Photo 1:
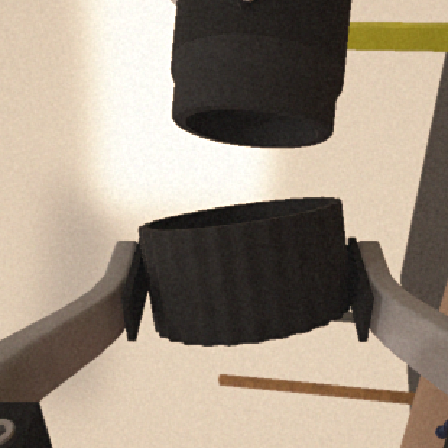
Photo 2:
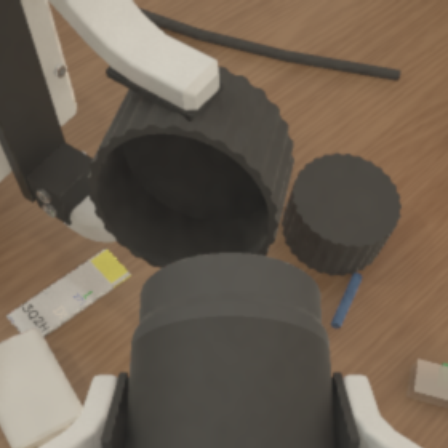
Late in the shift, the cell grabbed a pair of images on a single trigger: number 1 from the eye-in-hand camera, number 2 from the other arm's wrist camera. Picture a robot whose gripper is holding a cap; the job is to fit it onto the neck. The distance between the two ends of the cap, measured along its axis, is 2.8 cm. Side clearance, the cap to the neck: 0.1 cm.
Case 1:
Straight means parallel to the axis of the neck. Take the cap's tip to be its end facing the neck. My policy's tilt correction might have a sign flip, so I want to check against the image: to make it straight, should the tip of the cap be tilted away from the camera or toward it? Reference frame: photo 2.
The tip should be tilted away from the camera.

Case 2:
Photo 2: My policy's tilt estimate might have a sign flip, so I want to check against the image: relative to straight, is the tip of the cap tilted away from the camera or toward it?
The tip is tilted toward the camera.

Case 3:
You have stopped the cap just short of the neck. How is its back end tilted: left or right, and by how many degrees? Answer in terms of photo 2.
Right, 13°

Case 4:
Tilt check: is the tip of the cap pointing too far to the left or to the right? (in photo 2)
left

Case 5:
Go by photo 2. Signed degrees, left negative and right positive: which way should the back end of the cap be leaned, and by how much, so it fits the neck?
-13°

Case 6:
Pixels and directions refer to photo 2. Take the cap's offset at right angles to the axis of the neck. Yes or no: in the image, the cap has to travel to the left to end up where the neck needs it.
No

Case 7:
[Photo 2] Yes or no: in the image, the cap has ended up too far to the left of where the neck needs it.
Yes
